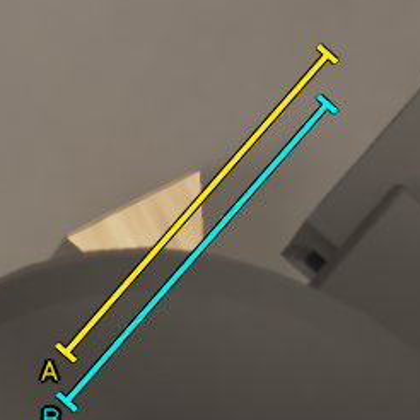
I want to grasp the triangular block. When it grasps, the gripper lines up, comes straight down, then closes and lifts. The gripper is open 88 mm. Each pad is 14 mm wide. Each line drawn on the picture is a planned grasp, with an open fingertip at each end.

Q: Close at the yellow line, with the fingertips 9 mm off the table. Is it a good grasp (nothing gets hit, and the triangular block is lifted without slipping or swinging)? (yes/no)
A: yes
